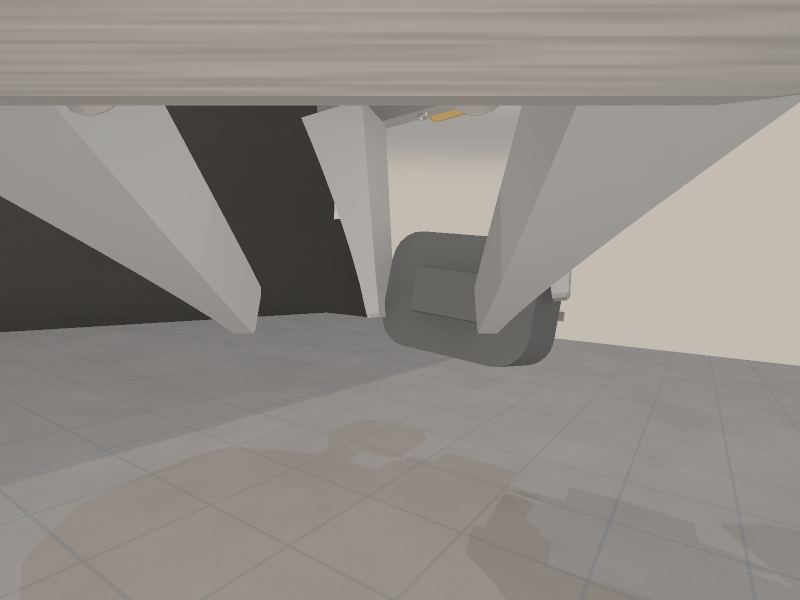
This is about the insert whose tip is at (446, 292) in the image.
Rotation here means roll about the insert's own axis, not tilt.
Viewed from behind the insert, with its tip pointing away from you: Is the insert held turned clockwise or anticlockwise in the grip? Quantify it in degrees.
16.0° anticlockwise

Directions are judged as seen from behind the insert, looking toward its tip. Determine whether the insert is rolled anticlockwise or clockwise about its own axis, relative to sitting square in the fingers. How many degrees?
16.0° anticlockwise

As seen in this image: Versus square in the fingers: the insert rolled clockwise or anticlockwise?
clockwise

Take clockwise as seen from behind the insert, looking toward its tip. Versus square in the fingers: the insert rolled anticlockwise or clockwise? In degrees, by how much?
16.0° anticlockwise
